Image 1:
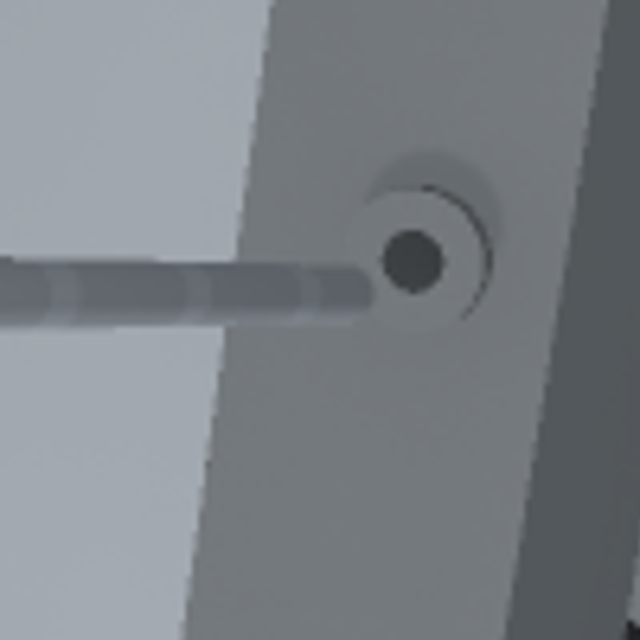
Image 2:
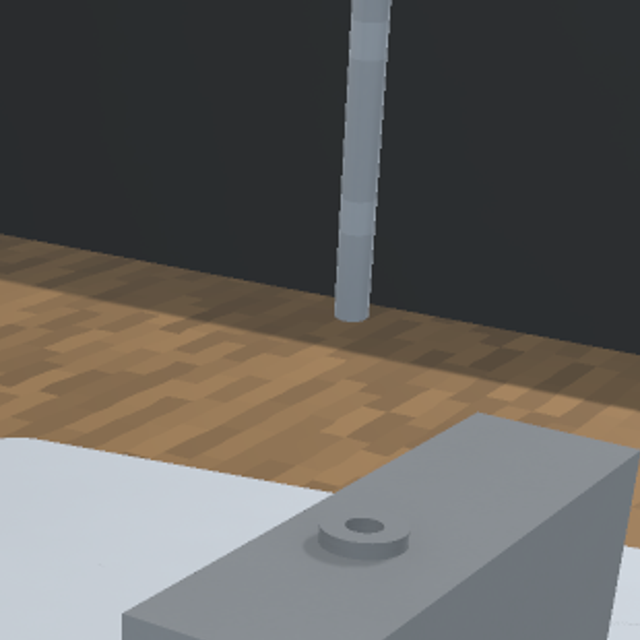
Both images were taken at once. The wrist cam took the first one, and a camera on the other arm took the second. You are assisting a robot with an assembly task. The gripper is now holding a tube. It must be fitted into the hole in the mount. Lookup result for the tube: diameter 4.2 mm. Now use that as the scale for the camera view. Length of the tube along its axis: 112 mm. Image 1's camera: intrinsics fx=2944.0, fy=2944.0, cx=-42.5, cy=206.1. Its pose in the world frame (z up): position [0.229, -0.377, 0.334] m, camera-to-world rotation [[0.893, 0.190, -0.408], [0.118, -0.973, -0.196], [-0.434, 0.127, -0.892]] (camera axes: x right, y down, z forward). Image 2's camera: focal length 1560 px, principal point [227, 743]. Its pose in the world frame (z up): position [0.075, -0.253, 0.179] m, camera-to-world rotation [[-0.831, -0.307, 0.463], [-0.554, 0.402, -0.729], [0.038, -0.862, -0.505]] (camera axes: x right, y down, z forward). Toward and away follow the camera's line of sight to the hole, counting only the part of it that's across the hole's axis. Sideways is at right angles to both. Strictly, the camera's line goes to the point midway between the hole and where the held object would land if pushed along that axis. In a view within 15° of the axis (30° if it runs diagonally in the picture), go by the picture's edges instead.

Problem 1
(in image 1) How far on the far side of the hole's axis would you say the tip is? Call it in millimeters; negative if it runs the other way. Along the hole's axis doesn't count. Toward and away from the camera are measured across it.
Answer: -4.0
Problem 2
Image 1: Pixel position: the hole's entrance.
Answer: [412, 261]
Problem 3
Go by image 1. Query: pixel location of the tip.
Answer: [347, 293]
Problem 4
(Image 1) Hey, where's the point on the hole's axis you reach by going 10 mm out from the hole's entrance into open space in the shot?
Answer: [375, 279]
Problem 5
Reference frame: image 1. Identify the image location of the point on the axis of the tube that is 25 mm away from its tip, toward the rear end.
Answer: [215, 293]
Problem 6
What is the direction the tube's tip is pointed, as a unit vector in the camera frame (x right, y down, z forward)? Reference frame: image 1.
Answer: [0.47, 0.03, 0.88]
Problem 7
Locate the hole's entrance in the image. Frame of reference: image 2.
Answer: [364, 525]
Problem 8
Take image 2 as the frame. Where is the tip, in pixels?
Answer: [351, 314]
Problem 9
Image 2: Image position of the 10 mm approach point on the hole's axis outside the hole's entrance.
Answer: [370, 453]
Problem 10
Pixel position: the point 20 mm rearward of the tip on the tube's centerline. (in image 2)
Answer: [361, 150]
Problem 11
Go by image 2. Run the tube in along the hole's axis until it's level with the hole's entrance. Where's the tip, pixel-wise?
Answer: [334, 524]
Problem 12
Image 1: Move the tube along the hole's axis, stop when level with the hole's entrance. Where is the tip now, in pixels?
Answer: [454, 241]
